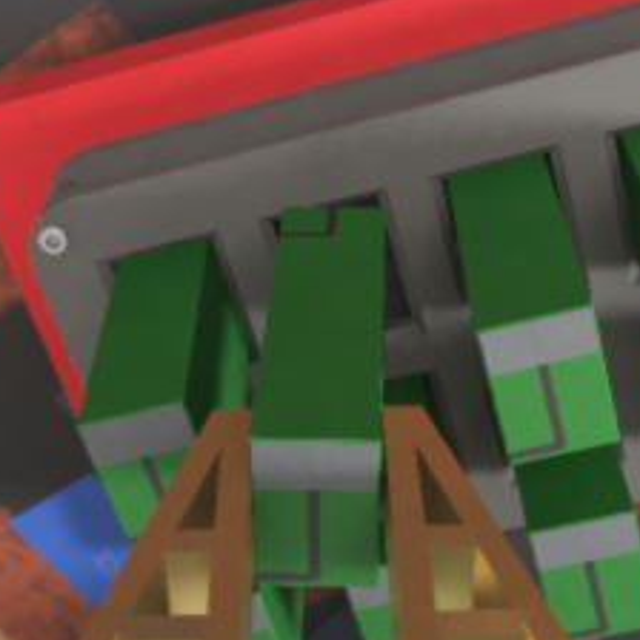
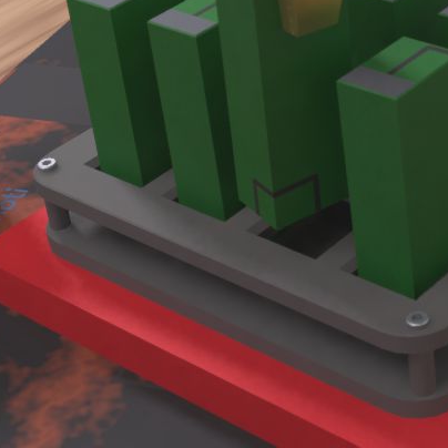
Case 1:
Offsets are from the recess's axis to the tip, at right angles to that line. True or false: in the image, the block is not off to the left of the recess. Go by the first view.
False
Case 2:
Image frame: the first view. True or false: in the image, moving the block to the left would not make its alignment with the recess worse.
False
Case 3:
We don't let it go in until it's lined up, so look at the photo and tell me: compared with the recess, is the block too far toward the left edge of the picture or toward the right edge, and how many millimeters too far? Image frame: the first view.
Toward the left edge, 1.4 mm
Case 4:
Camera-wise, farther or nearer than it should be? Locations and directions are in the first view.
Nearer
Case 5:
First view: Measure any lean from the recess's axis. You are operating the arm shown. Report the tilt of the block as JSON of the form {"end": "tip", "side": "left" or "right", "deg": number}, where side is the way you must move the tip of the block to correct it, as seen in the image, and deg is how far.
{"end": "tip", "side": "left", "deg": 3}
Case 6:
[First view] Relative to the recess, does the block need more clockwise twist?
No.
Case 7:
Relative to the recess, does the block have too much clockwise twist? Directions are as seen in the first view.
Yes.
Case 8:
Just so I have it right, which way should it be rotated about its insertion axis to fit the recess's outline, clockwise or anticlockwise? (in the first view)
Anticlockwise
